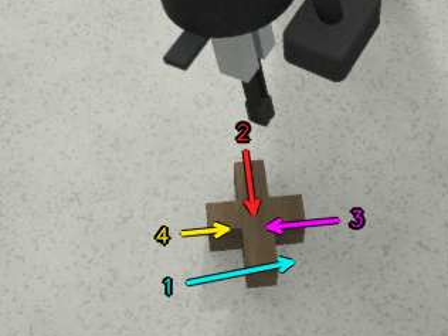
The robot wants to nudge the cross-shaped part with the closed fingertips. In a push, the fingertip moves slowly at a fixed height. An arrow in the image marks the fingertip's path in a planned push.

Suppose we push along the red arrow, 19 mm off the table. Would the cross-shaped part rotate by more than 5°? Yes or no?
No
